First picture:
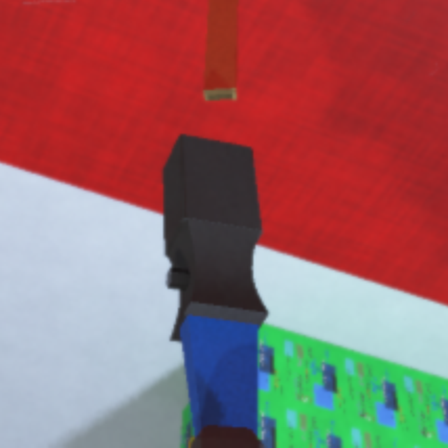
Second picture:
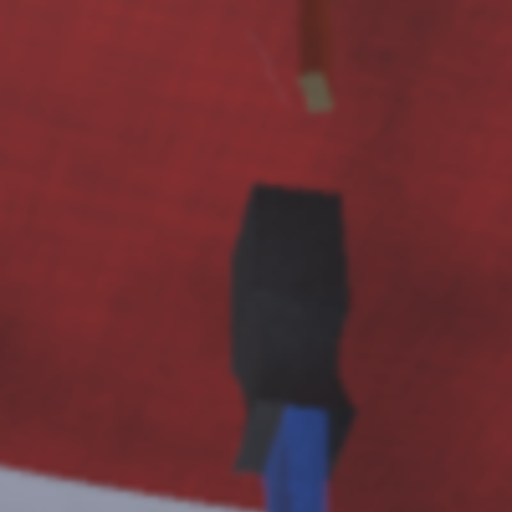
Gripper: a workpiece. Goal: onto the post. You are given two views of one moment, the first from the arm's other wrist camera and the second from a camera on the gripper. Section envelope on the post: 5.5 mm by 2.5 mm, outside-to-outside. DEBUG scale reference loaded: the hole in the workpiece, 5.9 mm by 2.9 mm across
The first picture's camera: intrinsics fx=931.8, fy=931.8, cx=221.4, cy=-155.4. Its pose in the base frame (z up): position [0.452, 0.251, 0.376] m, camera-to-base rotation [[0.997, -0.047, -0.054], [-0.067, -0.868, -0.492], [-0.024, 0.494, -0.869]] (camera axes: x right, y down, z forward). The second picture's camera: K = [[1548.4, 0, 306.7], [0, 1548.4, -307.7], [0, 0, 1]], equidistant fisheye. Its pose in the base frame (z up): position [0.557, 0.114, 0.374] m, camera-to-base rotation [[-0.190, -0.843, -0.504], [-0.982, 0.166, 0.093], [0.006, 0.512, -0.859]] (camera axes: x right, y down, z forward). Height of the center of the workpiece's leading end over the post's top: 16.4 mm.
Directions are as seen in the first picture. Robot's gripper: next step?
Swing the workpiece's tail end 5 degrees to the left and 2 degrees toward the viewer, pivoting on its leading end. Roll it 26 degrees anticlockwise, as seen from its tail end. Move the workpiece 1.7 mm to the right and 3.4 mm away from the viewer. Then slide it straight on.
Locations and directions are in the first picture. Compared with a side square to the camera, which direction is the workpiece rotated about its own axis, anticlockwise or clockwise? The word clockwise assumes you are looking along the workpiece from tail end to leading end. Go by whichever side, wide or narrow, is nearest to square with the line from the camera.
clockwise
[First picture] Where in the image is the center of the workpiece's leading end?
(207, 158)
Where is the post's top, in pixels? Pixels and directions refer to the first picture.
(220, 97)
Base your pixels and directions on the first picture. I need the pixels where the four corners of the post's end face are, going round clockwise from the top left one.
(207, 95), (232, 93), (232, 99), (208, 100)
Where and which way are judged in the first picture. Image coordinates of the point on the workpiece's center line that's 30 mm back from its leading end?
(220, 350)
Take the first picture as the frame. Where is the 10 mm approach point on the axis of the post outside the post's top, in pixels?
(218, 142)
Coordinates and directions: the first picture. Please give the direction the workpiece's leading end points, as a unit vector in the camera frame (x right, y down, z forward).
[-0.07, -0.53, 0.84]
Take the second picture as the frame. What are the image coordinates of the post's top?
(316, 96)
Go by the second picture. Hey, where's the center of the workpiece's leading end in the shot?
(285, 227)
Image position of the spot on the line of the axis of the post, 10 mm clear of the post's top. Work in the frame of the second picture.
(317, 167)
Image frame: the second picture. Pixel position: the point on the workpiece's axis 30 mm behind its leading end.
(294, 470)
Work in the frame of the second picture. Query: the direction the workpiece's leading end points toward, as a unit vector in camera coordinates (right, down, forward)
[-0.04, -0.43, 0.90]
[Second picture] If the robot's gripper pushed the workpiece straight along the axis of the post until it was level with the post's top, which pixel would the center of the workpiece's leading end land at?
(285, 109)
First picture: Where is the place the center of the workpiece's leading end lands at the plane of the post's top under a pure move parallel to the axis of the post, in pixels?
(210, 82)
